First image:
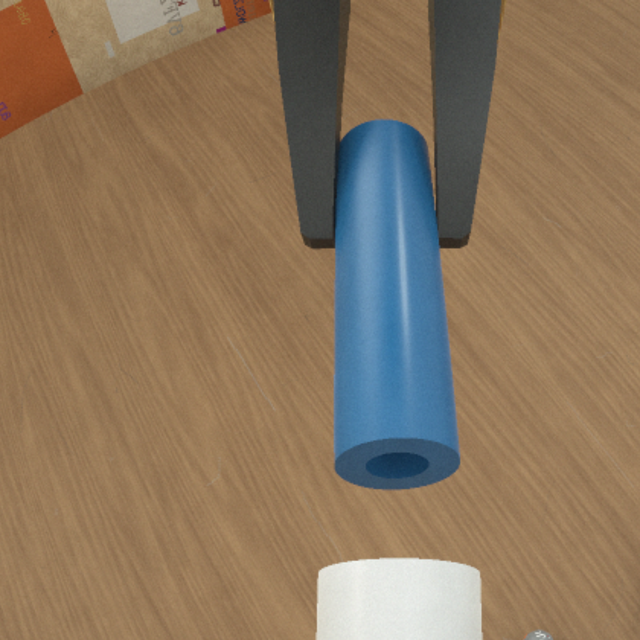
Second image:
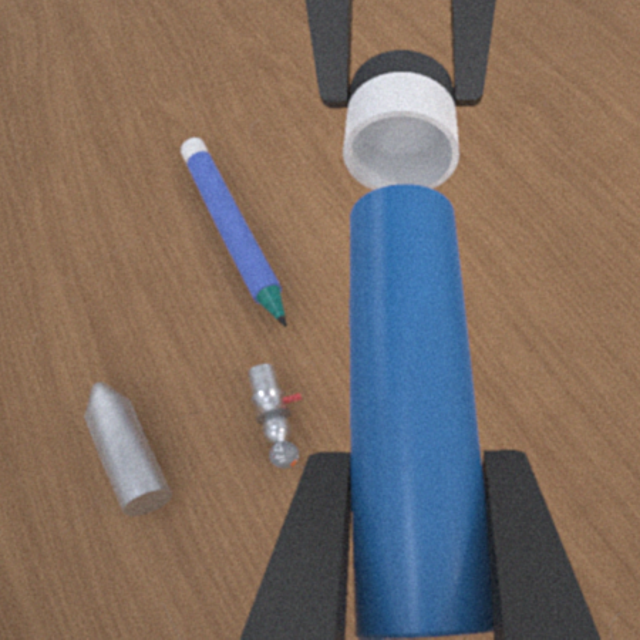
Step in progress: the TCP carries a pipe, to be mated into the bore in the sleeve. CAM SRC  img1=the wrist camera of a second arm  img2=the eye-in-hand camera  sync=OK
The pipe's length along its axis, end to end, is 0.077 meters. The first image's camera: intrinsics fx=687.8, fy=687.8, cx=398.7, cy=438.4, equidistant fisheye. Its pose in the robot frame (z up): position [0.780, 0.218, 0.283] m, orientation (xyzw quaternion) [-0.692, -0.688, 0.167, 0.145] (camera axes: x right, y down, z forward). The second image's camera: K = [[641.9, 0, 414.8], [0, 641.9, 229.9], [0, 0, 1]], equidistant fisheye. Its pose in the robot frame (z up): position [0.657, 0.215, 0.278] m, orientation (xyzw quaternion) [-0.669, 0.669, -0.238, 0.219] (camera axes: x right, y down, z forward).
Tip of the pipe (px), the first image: (397, 465)
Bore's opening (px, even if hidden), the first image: (399, 576)
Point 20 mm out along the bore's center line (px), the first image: (399, 456)
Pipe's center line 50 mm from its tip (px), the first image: (386, 237)
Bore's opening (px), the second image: (401, 155)
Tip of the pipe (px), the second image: (402, 218)
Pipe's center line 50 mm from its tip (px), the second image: (416, 468)
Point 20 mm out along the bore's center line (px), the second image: (400, 225)
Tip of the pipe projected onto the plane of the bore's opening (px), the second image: (402, 155)
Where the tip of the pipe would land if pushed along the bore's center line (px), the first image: (397, 576)

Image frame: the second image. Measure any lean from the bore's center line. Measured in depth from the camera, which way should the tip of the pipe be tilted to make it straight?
Away from the camera

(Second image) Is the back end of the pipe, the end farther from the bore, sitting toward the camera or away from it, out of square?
Away from it

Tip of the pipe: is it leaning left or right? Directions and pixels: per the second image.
Left.

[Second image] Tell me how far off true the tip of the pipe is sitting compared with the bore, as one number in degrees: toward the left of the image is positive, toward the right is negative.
3°

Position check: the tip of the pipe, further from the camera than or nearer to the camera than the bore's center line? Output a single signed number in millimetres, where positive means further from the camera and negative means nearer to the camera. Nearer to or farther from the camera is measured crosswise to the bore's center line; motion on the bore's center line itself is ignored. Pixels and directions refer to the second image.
0

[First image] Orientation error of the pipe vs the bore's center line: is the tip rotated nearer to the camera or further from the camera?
Nearer

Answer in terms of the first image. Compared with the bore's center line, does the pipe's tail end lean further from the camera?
Yes
